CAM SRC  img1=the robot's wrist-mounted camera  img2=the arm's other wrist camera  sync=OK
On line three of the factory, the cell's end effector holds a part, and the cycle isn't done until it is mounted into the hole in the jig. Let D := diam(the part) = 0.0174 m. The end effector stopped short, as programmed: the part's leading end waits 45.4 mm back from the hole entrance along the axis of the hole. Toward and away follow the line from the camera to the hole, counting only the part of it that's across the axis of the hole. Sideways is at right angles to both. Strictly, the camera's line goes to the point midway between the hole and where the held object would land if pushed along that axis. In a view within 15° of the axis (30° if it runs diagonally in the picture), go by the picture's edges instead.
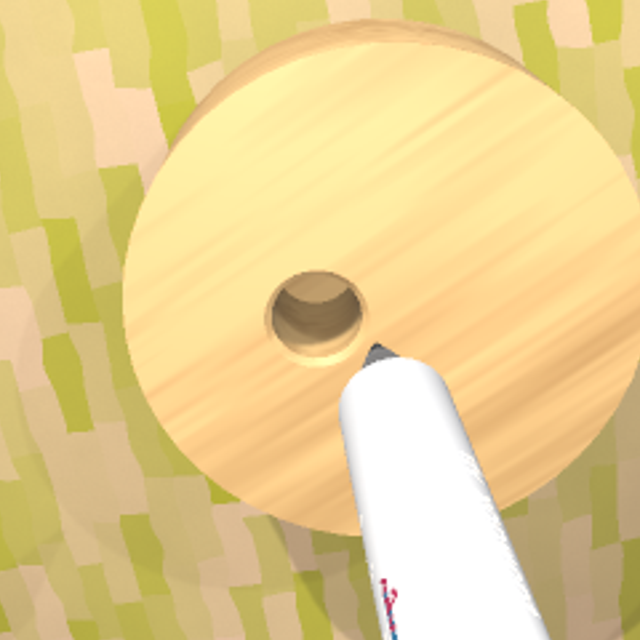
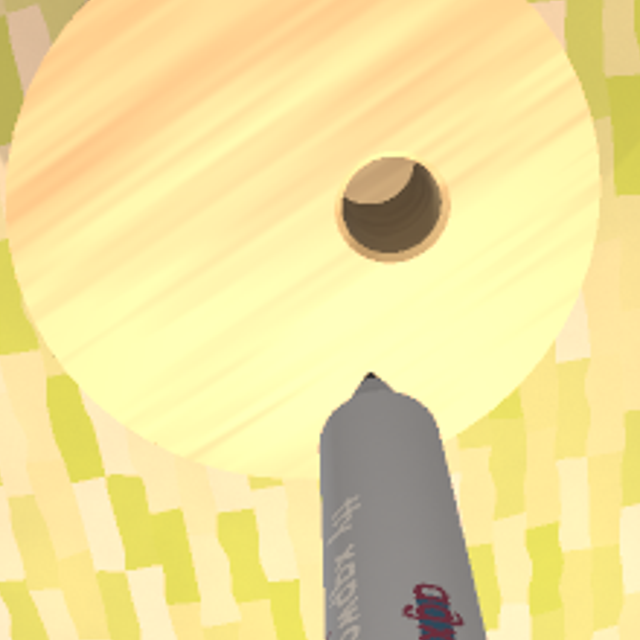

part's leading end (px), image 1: (376, 347)
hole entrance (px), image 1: (316, 319)
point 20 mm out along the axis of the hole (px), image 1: (318, 358)
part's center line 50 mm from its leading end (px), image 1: (424, 507)
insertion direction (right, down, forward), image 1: [0.01, -0.27, 0.96]
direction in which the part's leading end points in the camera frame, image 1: [-0.06, -0.28, 0.96]
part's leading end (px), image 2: (370, 377)
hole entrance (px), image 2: (393, 207)
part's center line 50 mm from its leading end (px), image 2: (394, 553)
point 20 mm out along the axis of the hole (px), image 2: (409, 241)
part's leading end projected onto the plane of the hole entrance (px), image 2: (341, 276)
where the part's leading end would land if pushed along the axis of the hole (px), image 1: (362, 258)
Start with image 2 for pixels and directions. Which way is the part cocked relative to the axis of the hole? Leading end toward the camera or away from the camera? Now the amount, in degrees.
away, 2°
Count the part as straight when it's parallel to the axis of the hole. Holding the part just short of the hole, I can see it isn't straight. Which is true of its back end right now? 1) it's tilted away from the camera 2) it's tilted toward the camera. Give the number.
2
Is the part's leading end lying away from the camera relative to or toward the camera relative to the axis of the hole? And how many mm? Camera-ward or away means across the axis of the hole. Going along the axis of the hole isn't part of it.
away, 9.4 mm
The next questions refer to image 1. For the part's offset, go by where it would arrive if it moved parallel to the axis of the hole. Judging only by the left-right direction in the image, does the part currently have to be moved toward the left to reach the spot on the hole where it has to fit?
Yes
